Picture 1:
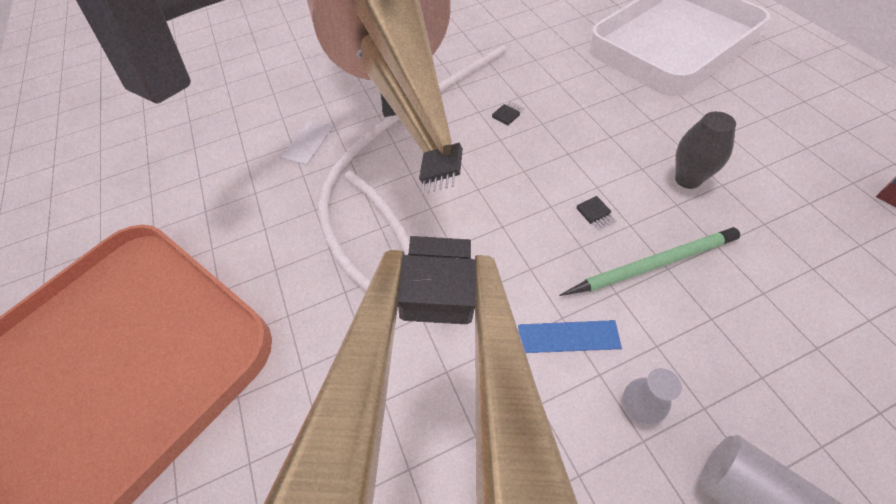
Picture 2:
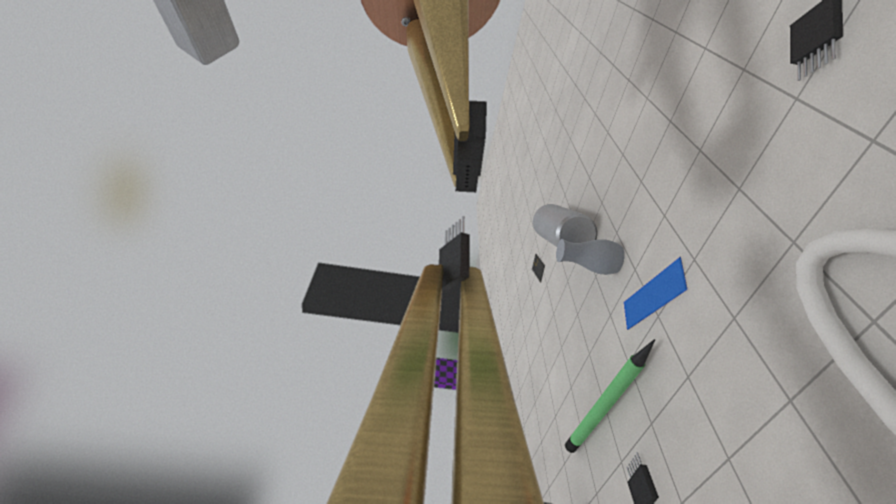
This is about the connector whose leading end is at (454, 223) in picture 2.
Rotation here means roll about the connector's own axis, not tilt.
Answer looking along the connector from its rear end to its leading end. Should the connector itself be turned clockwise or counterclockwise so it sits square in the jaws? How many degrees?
Counterclockwise, 27°
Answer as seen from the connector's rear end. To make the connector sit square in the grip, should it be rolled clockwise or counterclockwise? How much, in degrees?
Counterclockwise, 27°
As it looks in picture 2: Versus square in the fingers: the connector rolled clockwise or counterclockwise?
Clockwise
